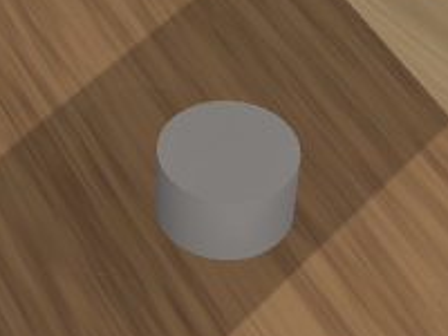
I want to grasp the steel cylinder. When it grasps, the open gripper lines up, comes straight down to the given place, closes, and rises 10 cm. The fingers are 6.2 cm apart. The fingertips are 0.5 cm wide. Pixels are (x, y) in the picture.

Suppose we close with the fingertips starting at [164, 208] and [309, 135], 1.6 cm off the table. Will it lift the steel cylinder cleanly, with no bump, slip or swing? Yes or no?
Yes
